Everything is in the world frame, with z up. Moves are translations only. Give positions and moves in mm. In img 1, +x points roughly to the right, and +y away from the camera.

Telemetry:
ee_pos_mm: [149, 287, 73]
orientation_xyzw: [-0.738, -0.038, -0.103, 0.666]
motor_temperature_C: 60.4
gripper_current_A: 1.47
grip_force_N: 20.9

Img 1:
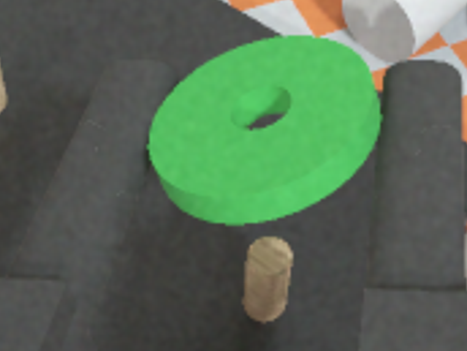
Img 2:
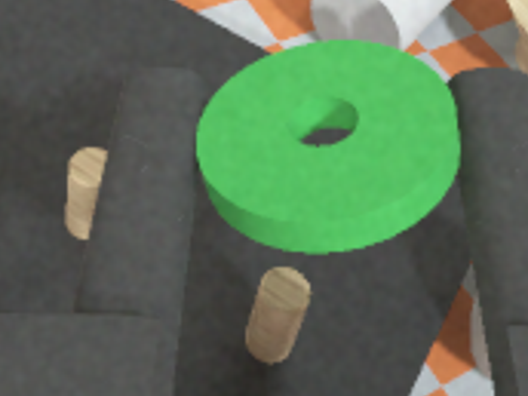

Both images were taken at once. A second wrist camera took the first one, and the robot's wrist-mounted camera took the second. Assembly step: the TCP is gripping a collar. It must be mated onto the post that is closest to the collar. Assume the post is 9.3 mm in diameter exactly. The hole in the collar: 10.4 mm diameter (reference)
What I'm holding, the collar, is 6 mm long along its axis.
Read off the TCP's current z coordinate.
73 mm
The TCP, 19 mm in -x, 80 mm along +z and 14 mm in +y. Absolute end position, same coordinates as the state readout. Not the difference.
[130, 301, 153]
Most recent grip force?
20.9 N
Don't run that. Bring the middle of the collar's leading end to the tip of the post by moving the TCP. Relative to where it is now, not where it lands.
[2, 4, -46]
